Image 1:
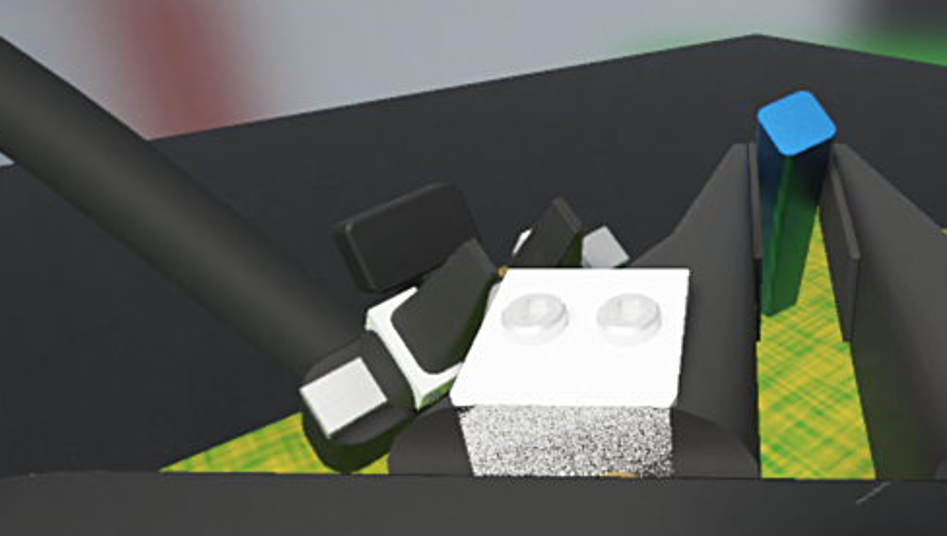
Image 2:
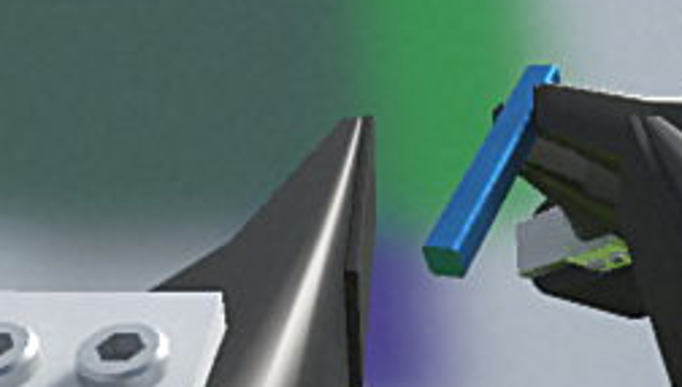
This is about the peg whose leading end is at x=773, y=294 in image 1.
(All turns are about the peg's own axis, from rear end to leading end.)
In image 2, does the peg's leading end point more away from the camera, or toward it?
toward

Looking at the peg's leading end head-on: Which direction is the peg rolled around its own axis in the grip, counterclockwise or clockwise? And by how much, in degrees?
28° clockwise

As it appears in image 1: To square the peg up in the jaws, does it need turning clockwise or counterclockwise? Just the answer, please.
clockwise
